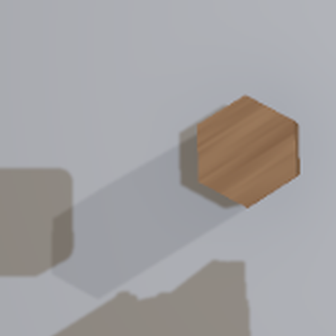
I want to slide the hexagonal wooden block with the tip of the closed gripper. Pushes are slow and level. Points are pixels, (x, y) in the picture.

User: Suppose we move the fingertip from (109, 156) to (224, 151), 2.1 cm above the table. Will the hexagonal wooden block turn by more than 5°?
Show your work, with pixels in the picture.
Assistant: In the picture, it goes mostly right.
The center of mass is at (251, 150).
The push's line passes through the center of mass.
Pushing right, through the center of mass, slides it with almost no turn.
Answer: No.
